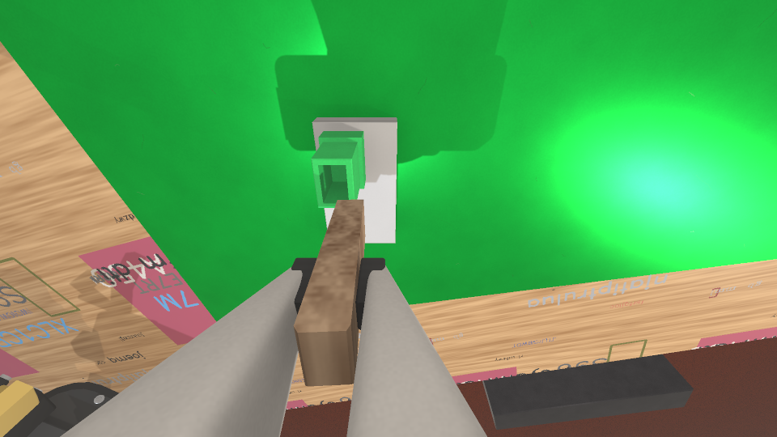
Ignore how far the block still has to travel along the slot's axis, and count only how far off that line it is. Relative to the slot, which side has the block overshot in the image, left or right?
Right

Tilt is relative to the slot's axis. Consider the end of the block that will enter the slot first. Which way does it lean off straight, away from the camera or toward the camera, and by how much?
Away from the camera, 7°

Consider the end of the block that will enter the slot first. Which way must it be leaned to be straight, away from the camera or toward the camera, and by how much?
Toward the camera, 7°

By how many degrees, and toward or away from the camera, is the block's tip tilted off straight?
7 degrees, away from the camera.

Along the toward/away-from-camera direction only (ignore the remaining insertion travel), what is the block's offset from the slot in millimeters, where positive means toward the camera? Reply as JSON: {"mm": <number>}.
{"mm": -8.8}

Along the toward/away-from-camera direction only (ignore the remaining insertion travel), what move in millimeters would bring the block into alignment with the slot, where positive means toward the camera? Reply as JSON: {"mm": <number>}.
{"mm": 8.8}
